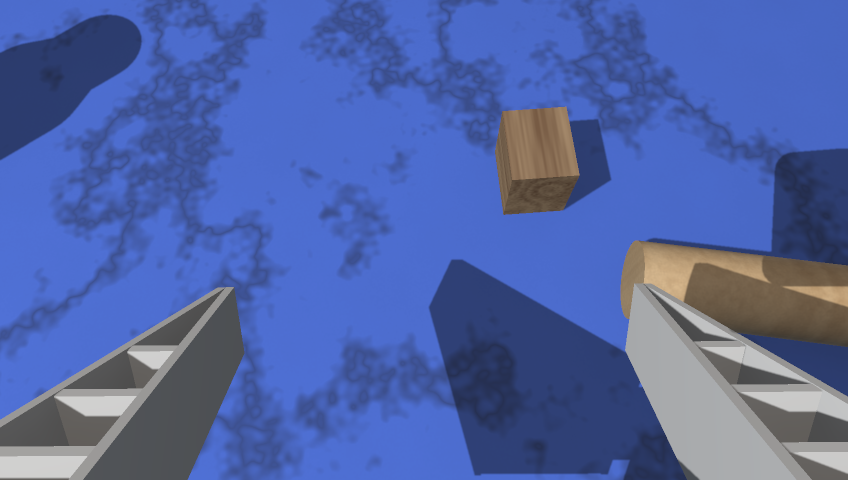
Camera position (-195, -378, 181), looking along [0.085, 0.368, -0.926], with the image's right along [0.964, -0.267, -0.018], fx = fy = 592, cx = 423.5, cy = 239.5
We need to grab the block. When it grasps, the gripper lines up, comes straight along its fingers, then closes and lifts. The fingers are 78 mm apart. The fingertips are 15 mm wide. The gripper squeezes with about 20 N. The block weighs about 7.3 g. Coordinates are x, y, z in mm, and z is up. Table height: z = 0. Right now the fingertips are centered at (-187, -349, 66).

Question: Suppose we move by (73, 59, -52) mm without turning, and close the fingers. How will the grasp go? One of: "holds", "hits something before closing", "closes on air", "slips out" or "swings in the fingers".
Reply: holds

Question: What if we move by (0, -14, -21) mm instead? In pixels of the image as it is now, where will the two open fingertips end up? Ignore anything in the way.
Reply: (278, 403) and (625, 401)
